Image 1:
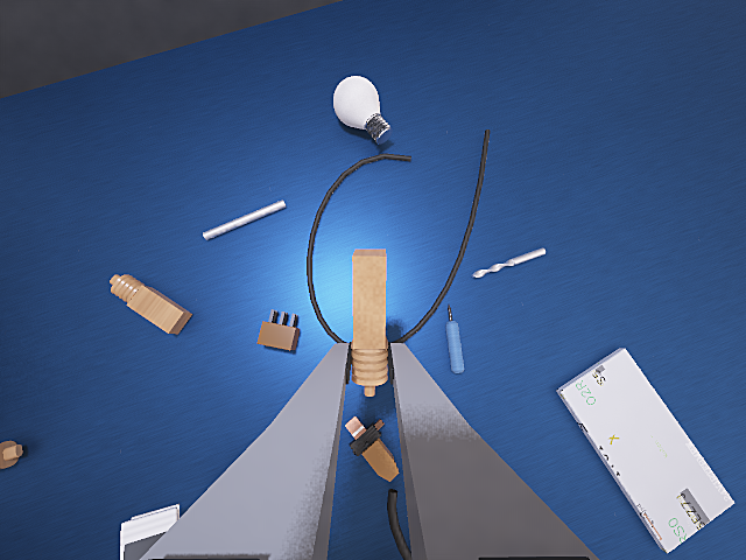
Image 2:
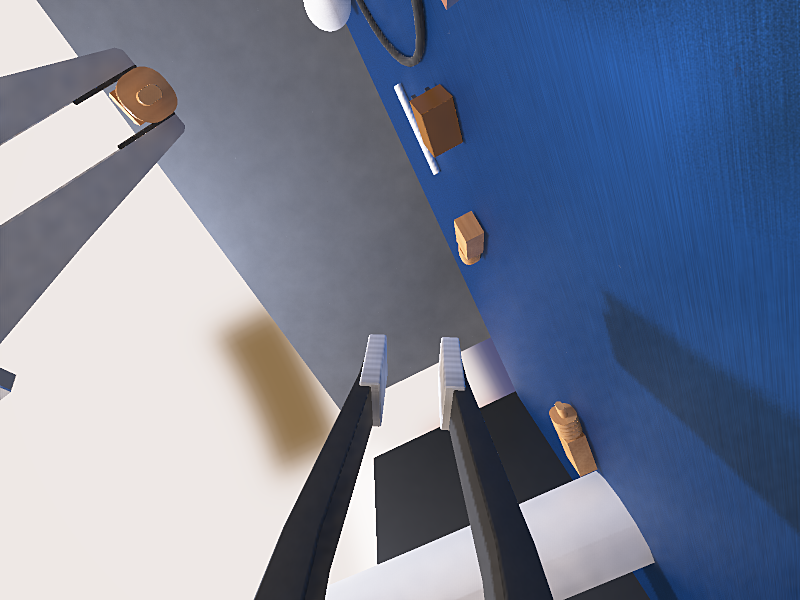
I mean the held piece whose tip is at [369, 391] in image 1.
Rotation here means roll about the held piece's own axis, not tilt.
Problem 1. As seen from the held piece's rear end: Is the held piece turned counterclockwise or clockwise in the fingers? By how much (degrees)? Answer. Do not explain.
clockwise, 1 deg

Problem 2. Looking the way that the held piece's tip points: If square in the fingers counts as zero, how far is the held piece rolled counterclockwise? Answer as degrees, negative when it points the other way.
-1

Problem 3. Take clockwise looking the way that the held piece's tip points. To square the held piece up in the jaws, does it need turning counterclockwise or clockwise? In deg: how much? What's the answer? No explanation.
counterclockwise, 1 deg

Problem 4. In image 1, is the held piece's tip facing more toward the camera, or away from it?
away
